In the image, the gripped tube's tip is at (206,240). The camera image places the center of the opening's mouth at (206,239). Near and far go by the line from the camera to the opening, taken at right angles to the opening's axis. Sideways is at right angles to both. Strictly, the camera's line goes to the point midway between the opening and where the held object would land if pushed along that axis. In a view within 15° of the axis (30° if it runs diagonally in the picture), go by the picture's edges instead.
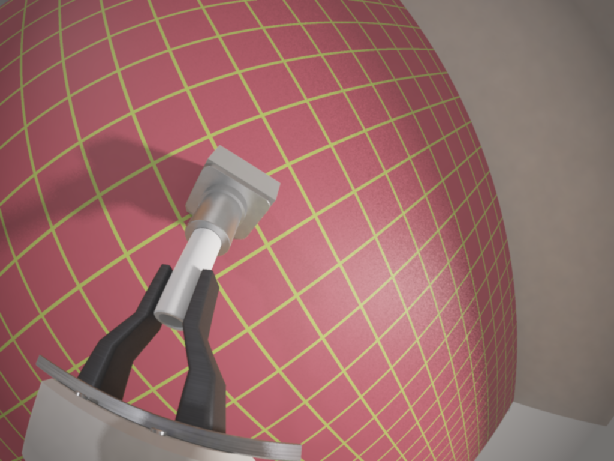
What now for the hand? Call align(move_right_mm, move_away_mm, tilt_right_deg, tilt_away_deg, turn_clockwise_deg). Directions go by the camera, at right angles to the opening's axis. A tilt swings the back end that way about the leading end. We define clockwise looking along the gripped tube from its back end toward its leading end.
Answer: align(0.0, 0.0, 0, 0, 0)

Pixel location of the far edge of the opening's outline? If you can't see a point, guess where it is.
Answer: (202,248)

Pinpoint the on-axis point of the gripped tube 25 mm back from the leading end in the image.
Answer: (190,274)

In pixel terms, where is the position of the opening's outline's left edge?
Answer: (192,232)

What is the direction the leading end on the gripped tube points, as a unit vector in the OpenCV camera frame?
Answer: [0.05, -0.65, 0.75]

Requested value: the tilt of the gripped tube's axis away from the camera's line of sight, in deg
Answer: 49 degrees

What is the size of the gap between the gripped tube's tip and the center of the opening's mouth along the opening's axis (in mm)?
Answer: 0 mm

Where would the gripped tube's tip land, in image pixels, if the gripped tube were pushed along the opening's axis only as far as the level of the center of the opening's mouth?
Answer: (206,239)

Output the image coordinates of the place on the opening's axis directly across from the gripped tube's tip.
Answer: (206,240)
